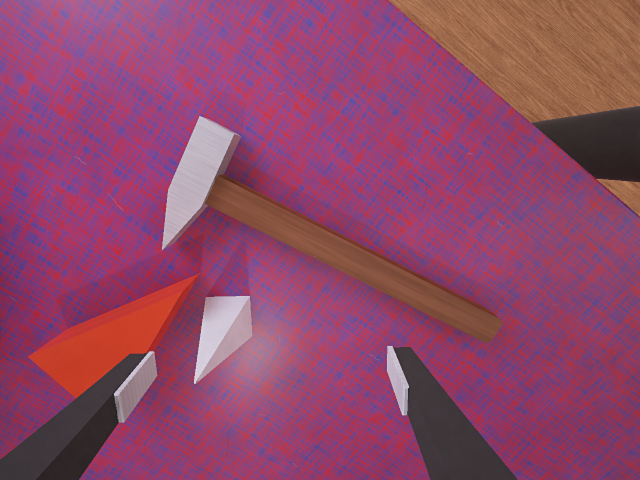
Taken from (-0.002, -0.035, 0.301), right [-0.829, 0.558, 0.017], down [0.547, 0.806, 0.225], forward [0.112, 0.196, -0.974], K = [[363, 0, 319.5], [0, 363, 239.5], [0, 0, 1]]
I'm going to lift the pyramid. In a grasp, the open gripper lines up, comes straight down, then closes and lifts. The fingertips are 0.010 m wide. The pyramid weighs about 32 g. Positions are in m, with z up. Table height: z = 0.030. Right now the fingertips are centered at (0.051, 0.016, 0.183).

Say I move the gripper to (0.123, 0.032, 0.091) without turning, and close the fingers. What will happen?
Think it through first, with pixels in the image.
Open fingertips: (144, 358) and (274, 355)
Their height above the table: 0.061 m
Way in: clear.
The fingers overlap it by 0.026 m from their tips.
Width at the pads: 0.010 m
Once gripped, the pads press on it about 10° from head-on.
Weight: about 32 g
Center of mass: (222, 329), 0.000 m horizontally from the middle of where it's gripped
The pads can hold that.
Answer: It's held firmly, and lifts cleanly.
